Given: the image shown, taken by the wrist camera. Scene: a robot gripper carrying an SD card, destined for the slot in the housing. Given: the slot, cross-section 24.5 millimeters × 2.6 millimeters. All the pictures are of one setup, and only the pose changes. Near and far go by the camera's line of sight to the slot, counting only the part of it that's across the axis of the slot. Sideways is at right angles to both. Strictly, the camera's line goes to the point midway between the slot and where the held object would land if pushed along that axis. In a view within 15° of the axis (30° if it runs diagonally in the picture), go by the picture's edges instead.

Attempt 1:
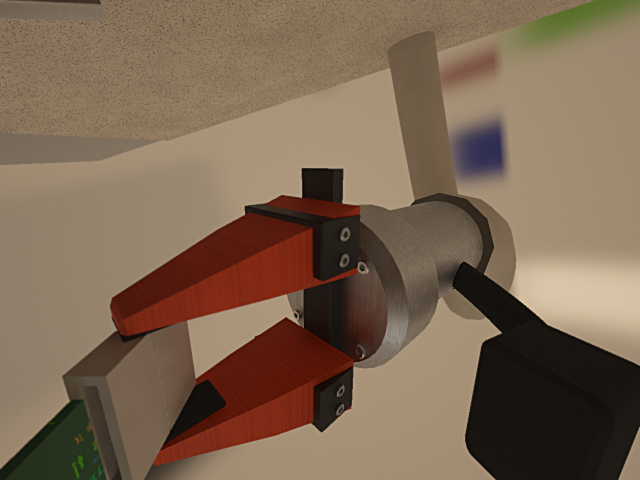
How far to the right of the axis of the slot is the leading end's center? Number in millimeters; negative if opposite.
0.0
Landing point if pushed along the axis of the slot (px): (101, 439)

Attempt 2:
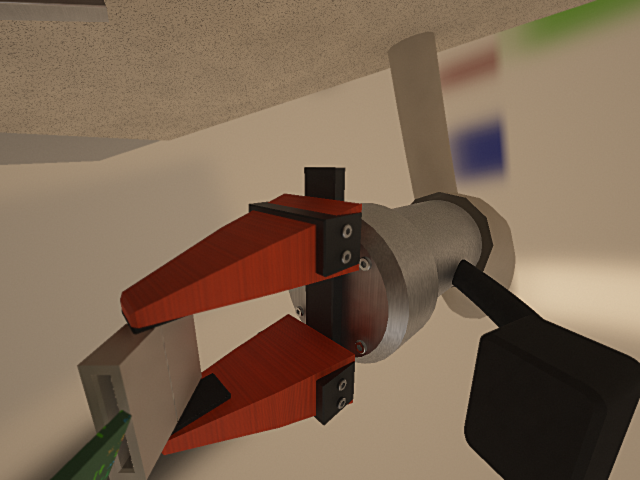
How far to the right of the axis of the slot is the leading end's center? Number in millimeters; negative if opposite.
+2.6
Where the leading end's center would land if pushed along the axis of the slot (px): (128, 429)

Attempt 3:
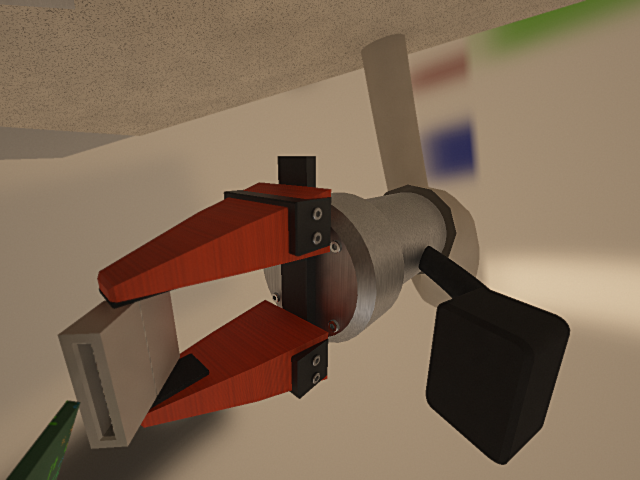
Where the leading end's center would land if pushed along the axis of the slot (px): (92, 410)

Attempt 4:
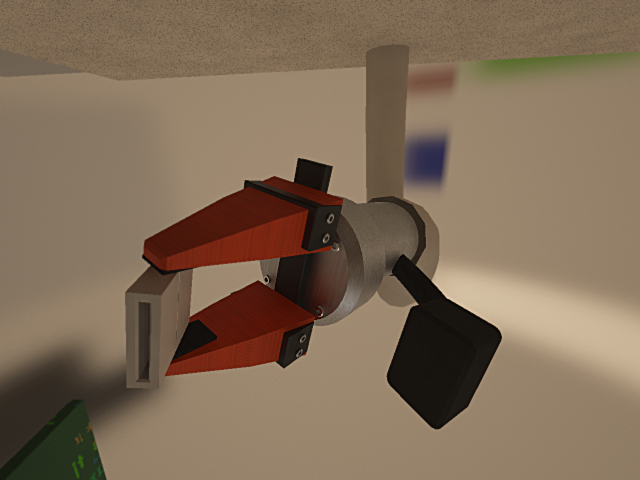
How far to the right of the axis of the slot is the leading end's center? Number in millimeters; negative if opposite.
+2.5
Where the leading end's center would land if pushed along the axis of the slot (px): (145, 360)

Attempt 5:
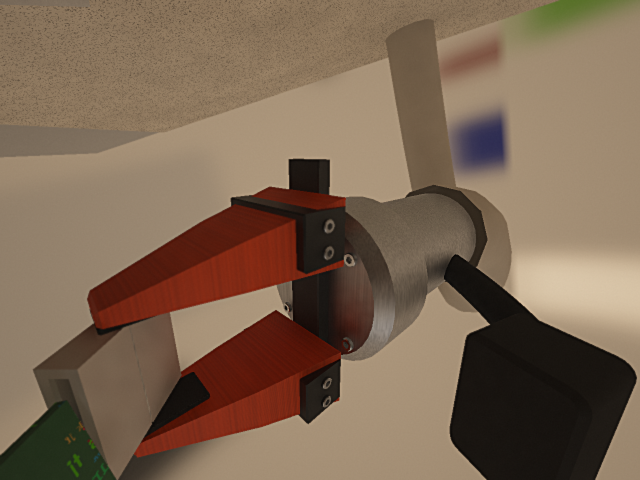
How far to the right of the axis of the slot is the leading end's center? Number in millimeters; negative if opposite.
+4.4
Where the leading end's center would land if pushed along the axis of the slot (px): (102, 437)
